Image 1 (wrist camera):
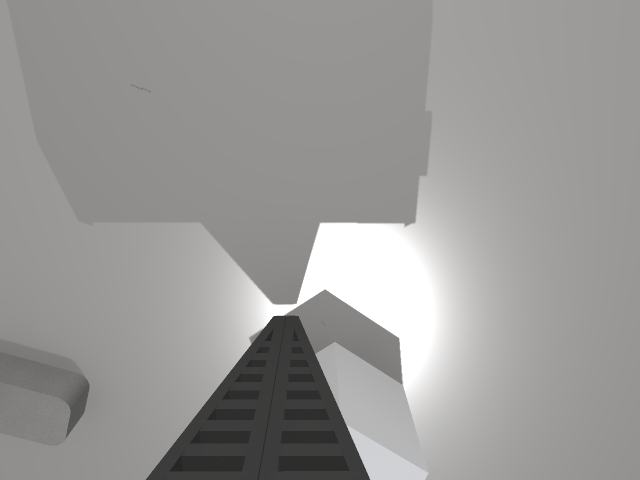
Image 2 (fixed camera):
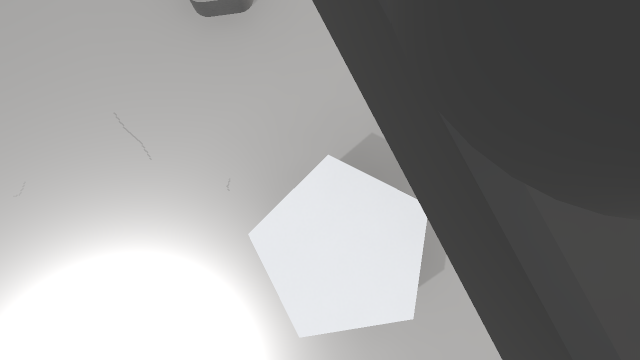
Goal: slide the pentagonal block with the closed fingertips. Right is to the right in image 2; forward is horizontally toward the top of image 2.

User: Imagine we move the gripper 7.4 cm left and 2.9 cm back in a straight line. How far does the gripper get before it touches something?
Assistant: About 1.3 cm
